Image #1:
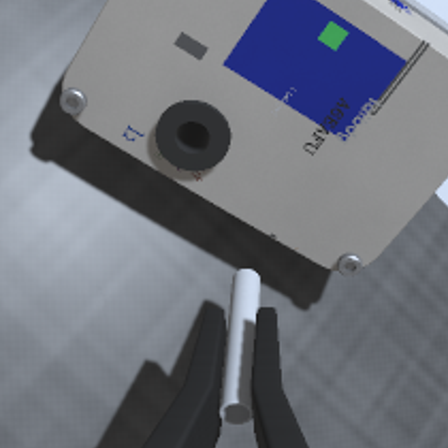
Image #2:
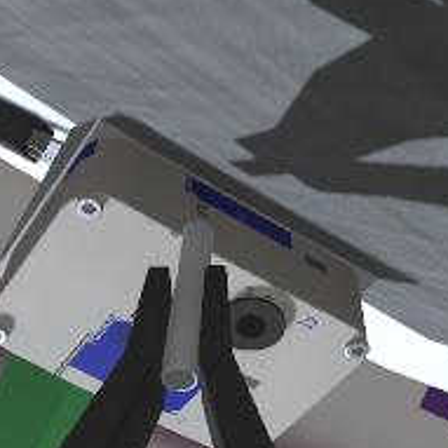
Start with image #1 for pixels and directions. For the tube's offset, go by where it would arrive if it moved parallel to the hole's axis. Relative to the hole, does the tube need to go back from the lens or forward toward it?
Forward toward the lens, 34.8 mm.
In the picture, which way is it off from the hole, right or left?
right
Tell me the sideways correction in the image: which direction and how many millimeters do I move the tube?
Left, 20.0 mm
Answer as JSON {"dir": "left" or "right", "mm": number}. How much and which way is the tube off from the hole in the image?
{"dir": "right", "mm": 20.0}
